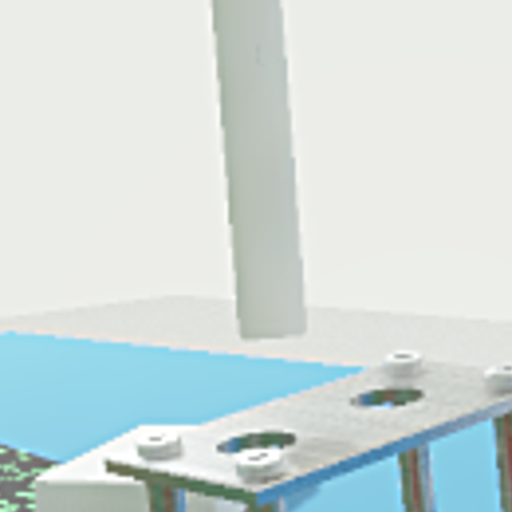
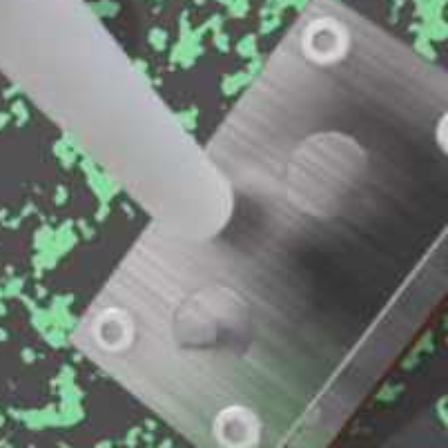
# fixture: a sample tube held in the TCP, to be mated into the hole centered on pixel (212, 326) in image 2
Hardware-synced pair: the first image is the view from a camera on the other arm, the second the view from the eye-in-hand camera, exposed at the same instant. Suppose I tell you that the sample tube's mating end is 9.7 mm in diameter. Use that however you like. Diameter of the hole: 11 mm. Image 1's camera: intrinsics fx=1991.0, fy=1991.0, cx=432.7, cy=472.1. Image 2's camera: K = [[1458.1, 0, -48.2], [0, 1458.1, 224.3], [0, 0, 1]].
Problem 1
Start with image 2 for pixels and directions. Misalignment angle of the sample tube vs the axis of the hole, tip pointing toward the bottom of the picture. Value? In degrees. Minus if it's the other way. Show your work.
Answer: Tip at (196, 206)
50 mm back along its center line: (65, 61)
If it were straight, that would be at (60, 158)
The difference has a component of 97.5 px toward the top of the picture
At about 10.54 px/mm, that's 97.5 / 10.54 = 9.3 mm
Its tail end leans asin(9.3 / 50) = 11° that way, so its tip points toward the bottom of the picture
=> 11

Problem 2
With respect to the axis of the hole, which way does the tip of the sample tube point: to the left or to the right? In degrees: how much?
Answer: 0°

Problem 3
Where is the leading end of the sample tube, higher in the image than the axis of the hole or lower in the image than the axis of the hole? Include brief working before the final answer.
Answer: Tip at (196, 206), hole at (212, 326)
Gap along the axis ≈ 10.9 mm
Pushed straight in, it lands at (217, 213)
Its miss has a component of 112.9 px toward the top of the picture
Scale that way ≈ 7.62 px/mm
Offset = 112.9 / 7.62 = 14.8 mm
=> higher
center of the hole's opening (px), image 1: (256, 443)
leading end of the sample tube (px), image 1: (273, 337)
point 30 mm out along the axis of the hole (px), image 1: (227, 221)
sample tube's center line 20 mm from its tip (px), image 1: (262, 193)
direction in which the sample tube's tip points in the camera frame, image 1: [0.07, 0.99, 0.10]
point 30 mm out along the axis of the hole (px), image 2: (147, 322)
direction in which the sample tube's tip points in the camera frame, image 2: [0.39, 0.26, 0.88]
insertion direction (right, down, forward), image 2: [0.41, 0.08, 0.91]
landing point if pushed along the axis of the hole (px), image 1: (283, 413)
